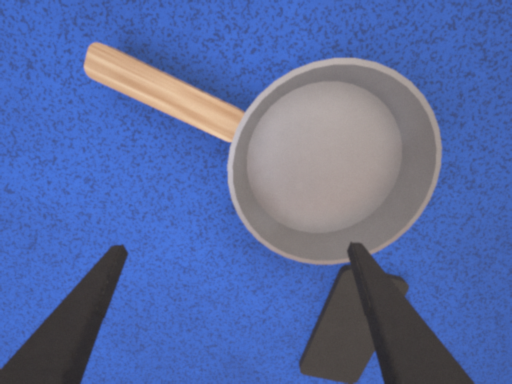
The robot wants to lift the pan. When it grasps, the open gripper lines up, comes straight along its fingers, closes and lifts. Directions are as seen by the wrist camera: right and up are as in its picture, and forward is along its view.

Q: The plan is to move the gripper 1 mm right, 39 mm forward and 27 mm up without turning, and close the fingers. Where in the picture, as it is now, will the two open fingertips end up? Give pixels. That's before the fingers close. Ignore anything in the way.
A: [156, 192] and [329, 190]

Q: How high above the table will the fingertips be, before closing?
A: 52 mm

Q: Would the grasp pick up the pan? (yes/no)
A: no

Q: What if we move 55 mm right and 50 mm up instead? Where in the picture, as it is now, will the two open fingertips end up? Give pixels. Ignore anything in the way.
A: [237, 147] and [460, 145]

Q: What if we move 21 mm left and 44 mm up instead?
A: [83, 159] and [305, 157]
